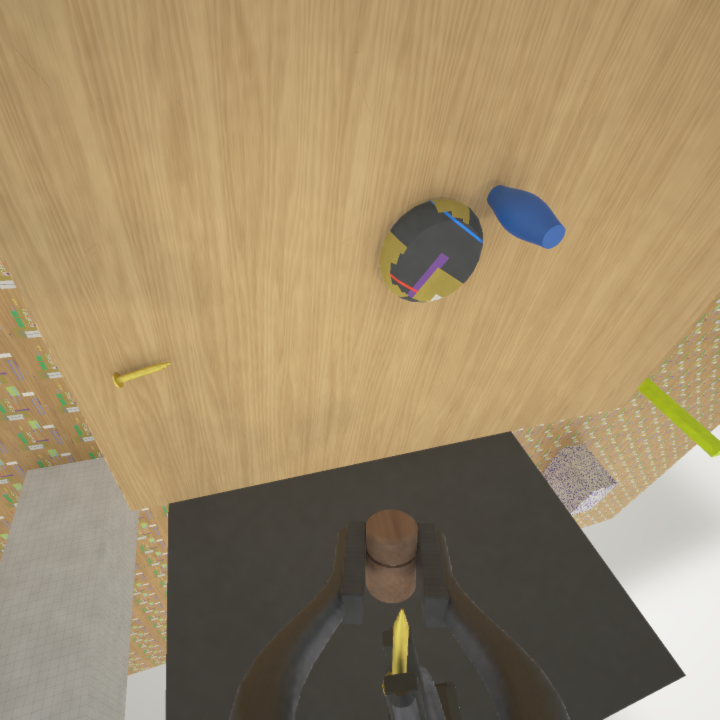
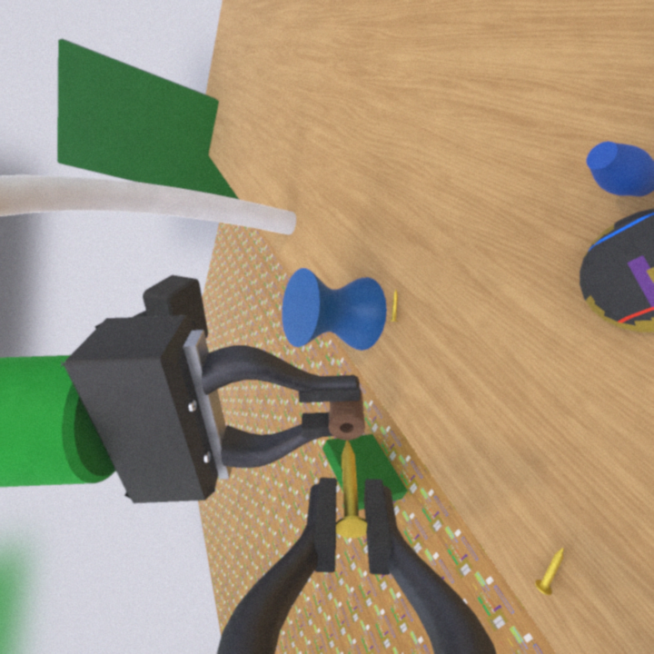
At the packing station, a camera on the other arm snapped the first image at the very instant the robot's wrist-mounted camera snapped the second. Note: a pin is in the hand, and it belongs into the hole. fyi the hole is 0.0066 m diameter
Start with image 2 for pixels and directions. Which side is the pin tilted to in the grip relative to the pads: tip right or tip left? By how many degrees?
left, 2°
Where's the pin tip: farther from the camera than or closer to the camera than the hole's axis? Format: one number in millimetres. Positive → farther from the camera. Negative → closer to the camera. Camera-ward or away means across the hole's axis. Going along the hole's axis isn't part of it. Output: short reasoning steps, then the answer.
Image 2: tip at (347, 440), hole at (346, 428)
Image 1: tip at (402, 609), hole at (390, 583)
Let g be the gap along the axis, d the offset away from image 2's camera, and s the offset to the right in image 2
s ≈ 0.1 mm
In image 2 it looks 5.3 mm out along the axis: 0.72 g + 0.69 d = 5.3
In image 1 it looks 4.2 mm across the axis (right is positive): -1.0 d - 0.02 s = 4.2
Solving: g = 11.4 mm, d = -4.2 mm
=> -4.2
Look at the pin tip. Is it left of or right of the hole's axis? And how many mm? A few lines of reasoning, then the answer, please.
Tip at (347, 440), hole at (346, 428)
Gap along the axis ≈ 11.3 mm
Pushed straight in, it lands at (346, 421)
Its miss has a component of 0.2 px right
Scale that way ≈ 2.15 px/mm
Offset = 0.2 / 2.15 = 0.1 mm
=> right, 0.1 mm
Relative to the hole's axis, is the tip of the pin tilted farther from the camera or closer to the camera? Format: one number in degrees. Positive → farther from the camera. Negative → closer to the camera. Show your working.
Tip at (347, 440)
30 mm back along its center line: (350, 505)
If it were straight, that would be at (348, 504)
The difference has a component of 0.6 px farther from the camera
At about 1.67 px/mm, that's 0.6 / 1.67 = 0.4 mm
Its rear end leans asin(0.4 / 30) = 1° that way, so its tip points closer to the camera
=> -1
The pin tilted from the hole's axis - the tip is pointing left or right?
left
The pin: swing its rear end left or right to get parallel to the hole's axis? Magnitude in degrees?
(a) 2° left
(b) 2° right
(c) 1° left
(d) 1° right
a
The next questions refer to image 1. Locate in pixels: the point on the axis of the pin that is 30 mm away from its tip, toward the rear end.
(399, 671)
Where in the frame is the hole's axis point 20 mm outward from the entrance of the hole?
(389, 628)
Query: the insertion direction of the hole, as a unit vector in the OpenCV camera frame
[-0.01, -0.96, -0.28]
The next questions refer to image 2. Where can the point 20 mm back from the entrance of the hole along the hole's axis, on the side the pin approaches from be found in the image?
(347, 463)
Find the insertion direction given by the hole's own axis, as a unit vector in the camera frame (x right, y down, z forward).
[0.03, -0.51, 0.86]
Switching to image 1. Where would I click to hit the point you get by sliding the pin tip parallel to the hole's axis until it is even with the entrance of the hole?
(402, 583)
